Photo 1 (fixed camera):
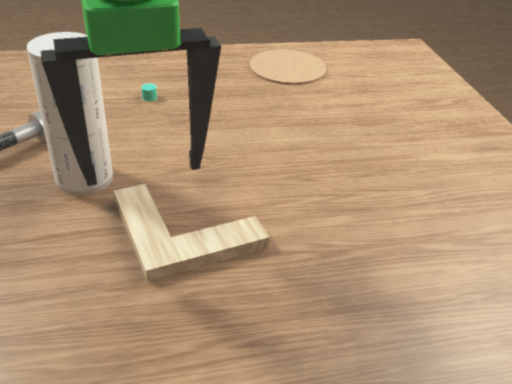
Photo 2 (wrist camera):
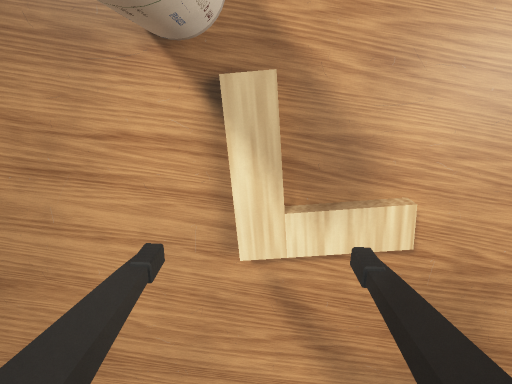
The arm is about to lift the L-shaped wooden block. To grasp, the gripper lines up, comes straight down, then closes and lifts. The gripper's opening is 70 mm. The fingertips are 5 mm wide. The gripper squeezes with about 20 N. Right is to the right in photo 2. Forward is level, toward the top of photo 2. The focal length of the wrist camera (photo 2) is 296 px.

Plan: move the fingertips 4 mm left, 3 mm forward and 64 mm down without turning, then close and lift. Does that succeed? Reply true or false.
true

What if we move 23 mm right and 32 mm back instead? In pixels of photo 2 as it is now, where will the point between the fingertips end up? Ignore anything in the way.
[314, 323]

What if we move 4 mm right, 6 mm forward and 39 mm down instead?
[266, 202]

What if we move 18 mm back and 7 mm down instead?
[257, 285]

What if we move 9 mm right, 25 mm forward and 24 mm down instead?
[278, 174]

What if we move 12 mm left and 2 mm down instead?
[226, 251]

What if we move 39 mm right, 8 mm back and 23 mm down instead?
[343, 244]

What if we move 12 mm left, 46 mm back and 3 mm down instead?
[229, 343]

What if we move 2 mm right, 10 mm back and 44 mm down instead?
[262, 228]
